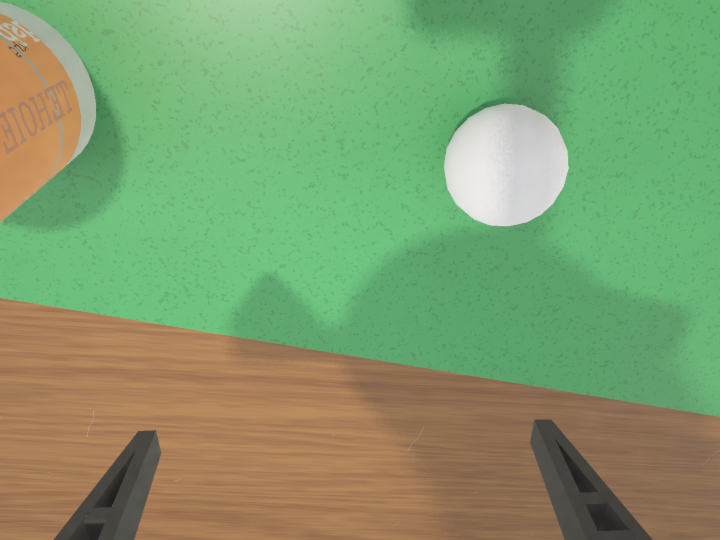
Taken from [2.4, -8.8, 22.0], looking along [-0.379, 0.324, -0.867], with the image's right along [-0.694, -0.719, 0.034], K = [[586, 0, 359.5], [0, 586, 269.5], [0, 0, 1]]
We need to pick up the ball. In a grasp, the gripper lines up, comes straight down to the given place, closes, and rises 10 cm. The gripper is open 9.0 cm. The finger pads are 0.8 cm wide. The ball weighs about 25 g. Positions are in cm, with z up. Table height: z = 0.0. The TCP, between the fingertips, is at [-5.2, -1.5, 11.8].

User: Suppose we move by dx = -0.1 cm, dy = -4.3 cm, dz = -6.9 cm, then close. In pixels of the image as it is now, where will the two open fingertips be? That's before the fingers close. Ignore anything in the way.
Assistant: [301, 209] and [581, 205]

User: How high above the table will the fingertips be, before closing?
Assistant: 4.9 cm

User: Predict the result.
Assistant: The fingers miss it, and close on air.

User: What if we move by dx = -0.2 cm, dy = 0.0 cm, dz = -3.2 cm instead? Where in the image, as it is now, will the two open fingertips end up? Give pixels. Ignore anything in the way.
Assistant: [192, 362] and [504, 354]

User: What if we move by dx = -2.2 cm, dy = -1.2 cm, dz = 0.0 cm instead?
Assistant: [261, 461] and [621, 450]

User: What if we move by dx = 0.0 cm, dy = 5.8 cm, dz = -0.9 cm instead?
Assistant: [41, 525] and [358, 515]
